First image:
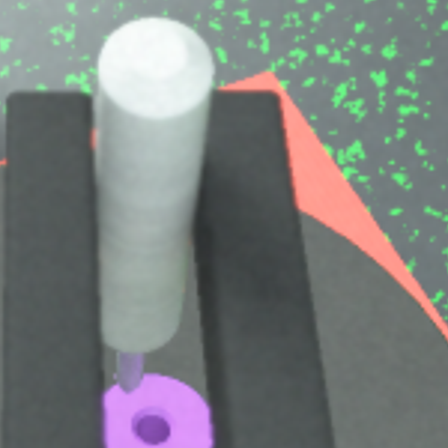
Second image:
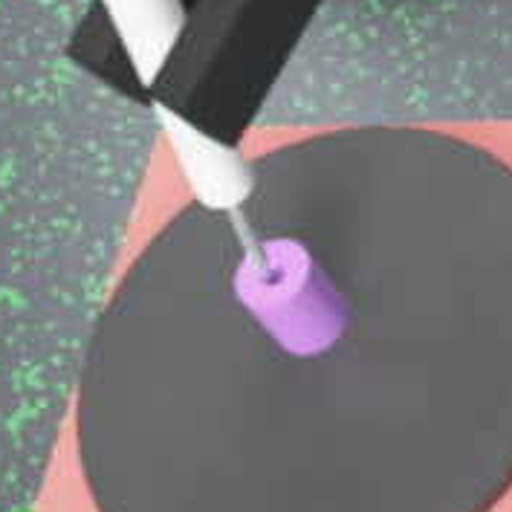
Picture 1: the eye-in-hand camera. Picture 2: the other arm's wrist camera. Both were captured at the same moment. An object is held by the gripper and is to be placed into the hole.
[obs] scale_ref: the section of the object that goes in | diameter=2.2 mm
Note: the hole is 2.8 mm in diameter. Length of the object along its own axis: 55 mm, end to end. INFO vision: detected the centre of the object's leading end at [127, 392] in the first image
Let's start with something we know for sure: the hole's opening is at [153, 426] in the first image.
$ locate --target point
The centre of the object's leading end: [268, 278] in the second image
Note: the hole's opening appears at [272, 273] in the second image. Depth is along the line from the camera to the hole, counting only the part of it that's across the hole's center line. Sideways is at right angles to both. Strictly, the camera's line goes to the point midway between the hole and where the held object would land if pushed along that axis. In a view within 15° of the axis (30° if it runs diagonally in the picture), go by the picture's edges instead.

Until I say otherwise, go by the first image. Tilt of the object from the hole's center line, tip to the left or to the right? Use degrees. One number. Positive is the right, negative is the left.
1

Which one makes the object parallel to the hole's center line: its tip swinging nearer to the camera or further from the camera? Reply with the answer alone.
Nearer

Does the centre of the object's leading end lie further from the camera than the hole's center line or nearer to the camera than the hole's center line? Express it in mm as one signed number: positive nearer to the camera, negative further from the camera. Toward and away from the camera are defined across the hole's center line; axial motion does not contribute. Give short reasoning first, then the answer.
The first image: tip at [127, 392], hole at [153, 426]
The second image: tip at [268, 278], hole at [272, 273]
Let g be the gap along the axis, d the offset away from the first image's camera, and s the offset to the right in the first image
s ≈ -2.5 mm
In the first image it looks 2.3 mm out along the axis: 0.53 g + 0.85 d + 0.01 s = 2.3
In the second image it looks -0.1 mm out along the axis: 0.67 g - 0.1 d + 0.73 s = -0.1
Solving: g = 2.7 mm, d = 1.0 mm
Answer: -1.0
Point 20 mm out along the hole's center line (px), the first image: [174, 284]
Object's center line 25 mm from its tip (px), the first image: [139, 263]
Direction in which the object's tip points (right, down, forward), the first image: [0.01, 0.55, 0.83]
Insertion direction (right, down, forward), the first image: [-0.03, 0.70, 0.71]
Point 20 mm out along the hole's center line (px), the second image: [195, 182]
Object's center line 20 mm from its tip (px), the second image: [216, 164]
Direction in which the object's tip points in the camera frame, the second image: [0.18, 0.57, 0.81]
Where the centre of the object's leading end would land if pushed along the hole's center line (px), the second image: [278, 289]
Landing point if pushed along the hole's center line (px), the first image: [125, 410]

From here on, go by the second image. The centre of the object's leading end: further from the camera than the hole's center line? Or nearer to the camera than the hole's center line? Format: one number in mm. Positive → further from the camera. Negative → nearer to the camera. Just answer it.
-2.6

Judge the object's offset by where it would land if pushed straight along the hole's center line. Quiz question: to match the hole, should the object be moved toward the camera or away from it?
Away from it
